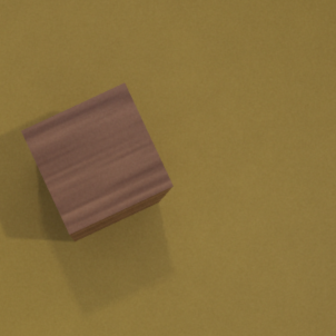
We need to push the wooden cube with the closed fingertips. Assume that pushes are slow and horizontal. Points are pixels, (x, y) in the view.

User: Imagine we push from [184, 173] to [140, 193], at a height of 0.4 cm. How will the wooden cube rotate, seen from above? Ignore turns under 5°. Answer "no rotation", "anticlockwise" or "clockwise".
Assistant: clockwise
